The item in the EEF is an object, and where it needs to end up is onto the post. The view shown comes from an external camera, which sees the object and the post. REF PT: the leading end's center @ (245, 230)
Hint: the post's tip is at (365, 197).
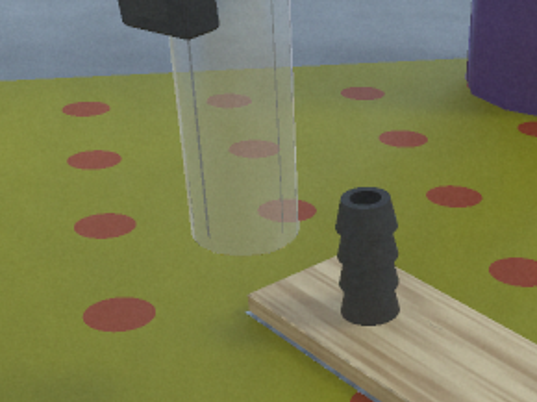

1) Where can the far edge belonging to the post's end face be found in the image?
(363, 186)
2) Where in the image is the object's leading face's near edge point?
(244, 257)
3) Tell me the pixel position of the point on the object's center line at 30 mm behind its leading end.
(232, 54)
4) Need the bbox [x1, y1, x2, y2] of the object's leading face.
[192, 206, 298, 257]
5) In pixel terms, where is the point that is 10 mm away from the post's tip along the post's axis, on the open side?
(363, 149)
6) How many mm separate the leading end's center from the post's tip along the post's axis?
7 mm
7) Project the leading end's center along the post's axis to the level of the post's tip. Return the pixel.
(250, 268)
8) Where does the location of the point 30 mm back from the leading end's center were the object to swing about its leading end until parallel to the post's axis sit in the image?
(222, 54)
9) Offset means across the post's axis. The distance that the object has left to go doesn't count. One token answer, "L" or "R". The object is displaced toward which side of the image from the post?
L
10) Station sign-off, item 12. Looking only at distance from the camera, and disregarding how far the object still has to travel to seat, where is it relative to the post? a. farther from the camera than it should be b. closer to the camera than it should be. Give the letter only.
b
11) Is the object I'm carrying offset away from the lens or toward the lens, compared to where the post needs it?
It's offset toward the lens.
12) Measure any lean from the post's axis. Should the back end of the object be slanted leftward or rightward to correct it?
It should be slanted leftward.
